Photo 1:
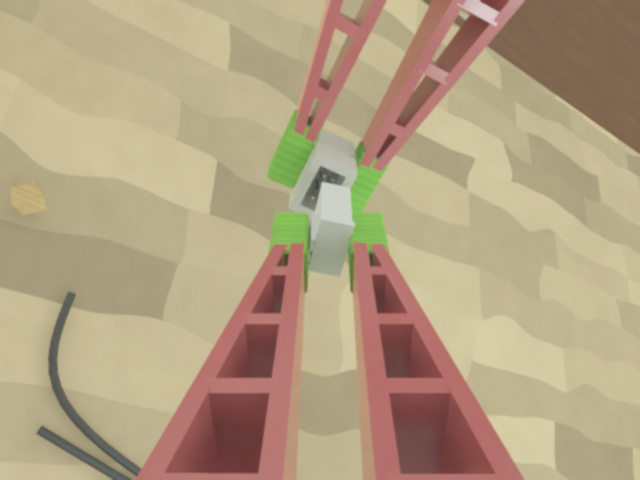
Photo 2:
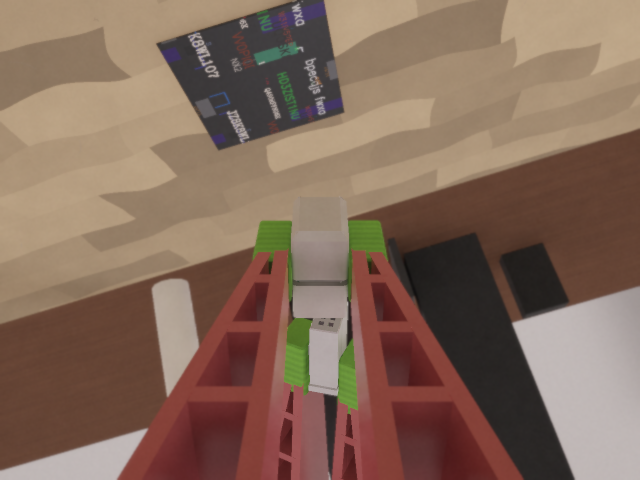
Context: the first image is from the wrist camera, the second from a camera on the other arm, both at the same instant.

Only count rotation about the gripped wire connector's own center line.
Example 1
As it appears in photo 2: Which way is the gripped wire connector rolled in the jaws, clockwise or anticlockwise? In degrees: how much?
Anticlockwise, 13°
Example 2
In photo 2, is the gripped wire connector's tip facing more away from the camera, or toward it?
Toward
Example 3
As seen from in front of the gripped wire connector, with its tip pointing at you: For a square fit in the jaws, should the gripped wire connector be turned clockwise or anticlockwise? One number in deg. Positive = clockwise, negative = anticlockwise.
13
